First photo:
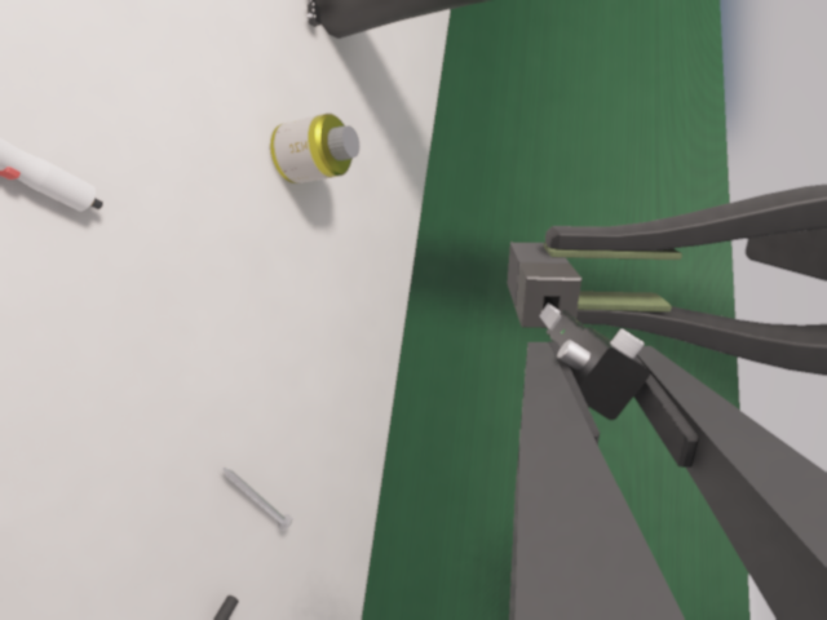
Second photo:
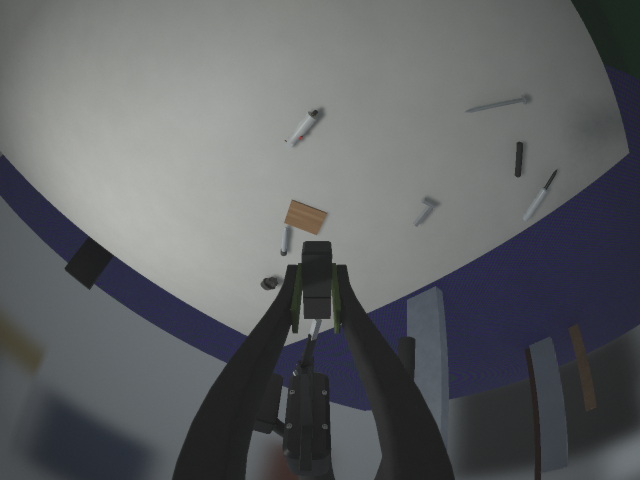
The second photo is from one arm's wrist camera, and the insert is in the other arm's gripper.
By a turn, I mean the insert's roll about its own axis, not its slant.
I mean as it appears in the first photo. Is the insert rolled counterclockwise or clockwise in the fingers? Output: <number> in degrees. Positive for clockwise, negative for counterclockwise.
31.2

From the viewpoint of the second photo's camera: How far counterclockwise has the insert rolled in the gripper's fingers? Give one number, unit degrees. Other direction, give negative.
31.2

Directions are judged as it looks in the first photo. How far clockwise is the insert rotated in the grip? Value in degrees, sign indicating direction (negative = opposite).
31.2

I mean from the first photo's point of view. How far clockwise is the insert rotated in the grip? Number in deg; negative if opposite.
31.2
